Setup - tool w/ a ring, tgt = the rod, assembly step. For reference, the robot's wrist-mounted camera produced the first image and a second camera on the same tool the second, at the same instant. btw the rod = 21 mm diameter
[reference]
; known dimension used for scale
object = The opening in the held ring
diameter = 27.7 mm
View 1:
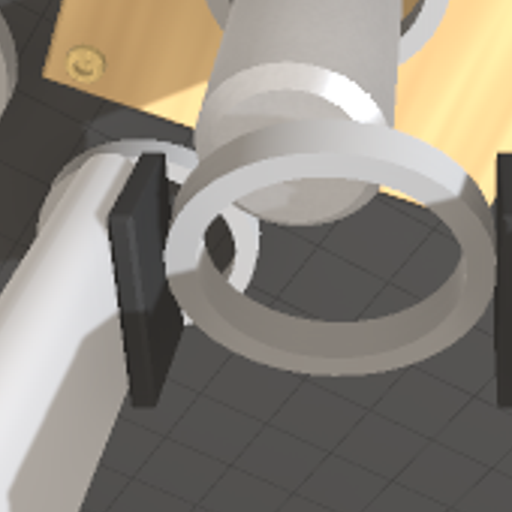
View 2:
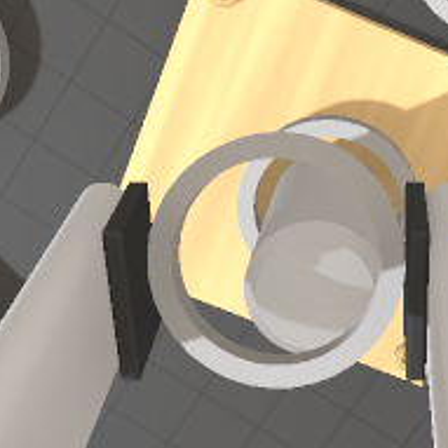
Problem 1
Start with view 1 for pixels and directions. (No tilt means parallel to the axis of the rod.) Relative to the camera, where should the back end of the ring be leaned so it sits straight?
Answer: Toward the camera
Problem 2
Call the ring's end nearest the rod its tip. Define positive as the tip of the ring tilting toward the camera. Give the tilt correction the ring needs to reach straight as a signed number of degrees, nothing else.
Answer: -8
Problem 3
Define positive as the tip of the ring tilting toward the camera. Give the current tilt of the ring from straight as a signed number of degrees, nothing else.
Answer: 8
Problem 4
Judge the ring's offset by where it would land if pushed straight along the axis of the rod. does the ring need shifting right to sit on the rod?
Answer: no
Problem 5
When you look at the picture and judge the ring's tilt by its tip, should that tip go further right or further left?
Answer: The tip should go further right.
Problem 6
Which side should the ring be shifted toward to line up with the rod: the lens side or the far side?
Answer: the lens side
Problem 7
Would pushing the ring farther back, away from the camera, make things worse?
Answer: Yes
